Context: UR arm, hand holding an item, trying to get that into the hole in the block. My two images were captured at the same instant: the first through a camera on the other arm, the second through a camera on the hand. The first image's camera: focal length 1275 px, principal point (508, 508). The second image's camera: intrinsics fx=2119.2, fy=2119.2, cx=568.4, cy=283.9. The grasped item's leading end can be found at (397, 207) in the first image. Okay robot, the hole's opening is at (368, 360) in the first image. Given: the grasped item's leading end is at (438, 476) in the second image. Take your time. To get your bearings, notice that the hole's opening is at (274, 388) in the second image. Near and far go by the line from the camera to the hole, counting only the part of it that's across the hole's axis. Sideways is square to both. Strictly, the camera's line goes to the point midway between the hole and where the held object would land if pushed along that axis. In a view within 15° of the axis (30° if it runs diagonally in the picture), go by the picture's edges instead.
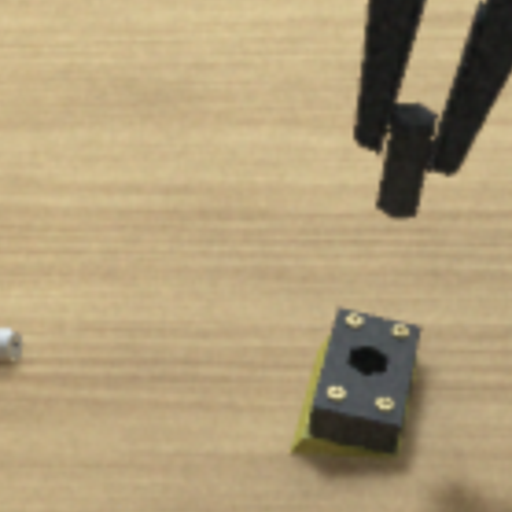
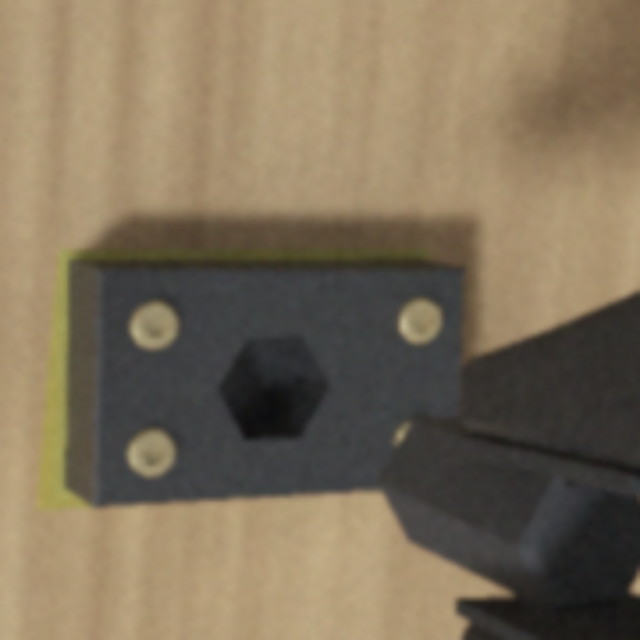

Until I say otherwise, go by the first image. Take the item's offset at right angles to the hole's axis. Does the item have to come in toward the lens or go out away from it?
in

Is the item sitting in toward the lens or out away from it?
out

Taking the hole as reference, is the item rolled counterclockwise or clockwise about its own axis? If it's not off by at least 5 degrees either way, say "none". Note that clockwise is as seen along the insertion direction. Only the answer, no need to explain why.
none

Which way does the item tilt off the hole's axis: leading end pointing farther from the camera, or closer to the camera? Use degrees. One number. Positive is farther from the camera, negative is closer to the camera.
0
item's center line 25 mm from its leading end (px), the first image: (414, 119)
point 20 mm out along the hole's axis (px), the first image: (378, 304)
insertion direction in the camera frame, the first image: [-0.22, 0.62, 0.75]
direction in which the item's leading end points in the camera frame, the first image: [-0.22, 0.62, 0.75]
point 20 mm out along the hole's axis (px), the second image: (348, 418)
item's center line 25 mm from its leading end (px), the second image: (584, 538)
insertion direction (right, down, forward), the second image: [-0.47, -0.10, 0.88]
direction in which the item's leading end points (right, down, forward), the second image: [-0.47, -0.10, 0.88]
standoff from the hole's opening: 48.3 mm
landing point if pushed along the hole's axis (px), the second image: (239, 391)
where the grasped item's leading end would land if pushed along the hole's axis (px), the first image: (369, 351)
